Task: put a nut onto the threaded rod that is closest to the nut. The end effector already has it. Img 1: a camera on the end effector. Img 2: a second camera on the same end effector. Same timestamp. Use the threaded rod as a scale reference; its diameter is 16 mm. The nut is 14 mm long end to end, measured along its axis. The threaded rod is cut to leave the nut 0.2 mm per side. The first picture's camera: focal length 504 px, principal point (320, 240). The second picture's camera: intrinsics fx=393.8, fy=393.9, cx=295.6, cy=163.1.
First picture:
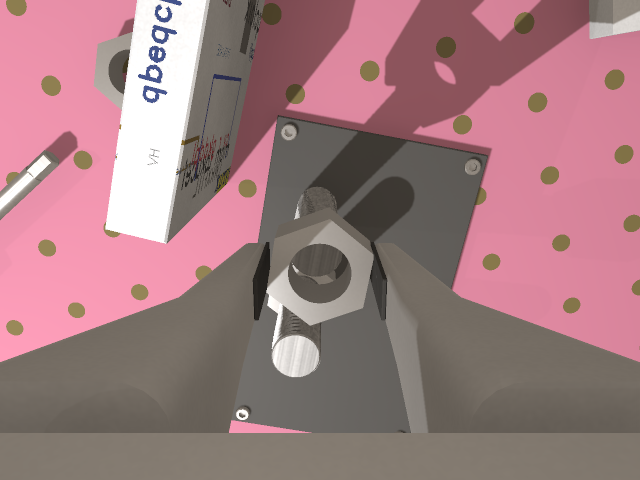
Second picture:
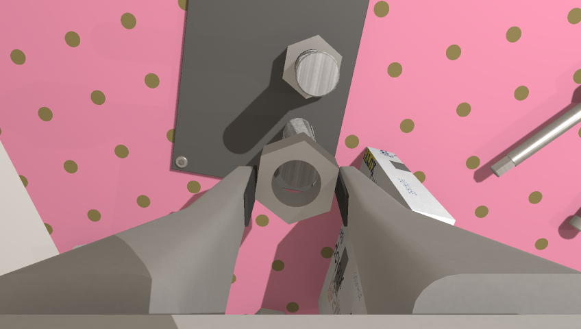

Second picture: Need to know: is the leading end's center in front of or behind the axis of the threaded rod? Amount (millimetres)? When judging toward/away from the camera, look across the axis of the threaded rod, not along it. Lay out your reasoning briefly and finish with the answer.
The second picture: leading end at (296, 171), threaded rod at (299, 168)
The first picture: leading end at (319, 257), threaded rod at (315, 252)
Let g be the gap along the axis, d the offset away from the second picture's camera, and s the offset to the right in the second picture
s ≈ -1.1 mm
In the second picture it looks 1.0 mm out along the axis: 0.3 g + 0.96 d + 0.01 s = 1.0
In the first picture it looks 1.3 mm out along the axis: 0.31 g - 0.95 d + 0.04 s = 1.3
Solving: g = 3.9 mm, d = -0.2 mm
Answer: 0.2 mm in front
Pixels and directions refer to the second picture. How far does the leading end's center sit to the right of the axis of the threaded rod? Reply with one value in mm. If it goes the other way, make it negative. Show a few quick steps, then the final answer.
Leading end at (296, 171), threaded rod at (299, 168)
Gap along the axis ≈ 4.0 mm
Pushed straight on, it lands at (296, 168)
Its miss has a component of 3.0 px to the left
Scale that way ≈ 2.7 px/mm
Offset = 3.0 / 2.7 = 1.1 mm
Answer: -1.1
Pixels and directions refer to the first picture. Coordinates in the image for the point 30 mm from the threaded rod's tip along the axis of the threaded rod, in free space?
(314, 292)
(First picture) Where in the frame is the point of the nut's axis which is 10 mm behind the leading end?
(319, 269)
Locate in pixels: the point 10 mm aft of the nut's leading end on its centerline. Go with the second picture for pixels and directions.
(296, 180)
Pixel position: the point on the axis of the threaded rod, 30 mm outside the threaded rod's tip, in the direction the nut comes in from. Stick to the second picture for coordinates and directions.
(300, 198)
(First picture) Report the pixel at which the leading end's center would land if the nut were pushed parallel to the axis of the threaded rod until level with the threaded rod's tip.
(319, 252)
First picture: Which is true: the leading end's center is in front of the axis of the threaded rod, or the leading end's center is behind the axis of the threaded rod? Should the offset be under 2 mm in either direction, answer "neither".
neither
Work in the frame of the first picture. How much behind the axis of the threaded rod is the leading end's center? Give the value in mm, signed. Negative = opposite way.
0.1
